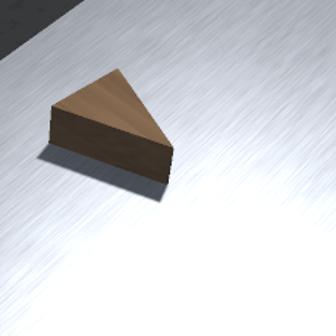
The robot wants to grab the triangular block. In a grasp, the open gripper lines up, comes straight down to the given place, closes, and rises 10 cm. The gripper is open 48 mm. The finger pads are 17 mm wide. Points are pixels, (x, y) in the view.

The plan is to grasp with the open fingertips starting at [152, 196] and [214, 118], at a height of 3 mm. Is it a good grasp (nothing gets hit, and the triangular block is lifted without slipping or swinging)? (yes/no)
yes
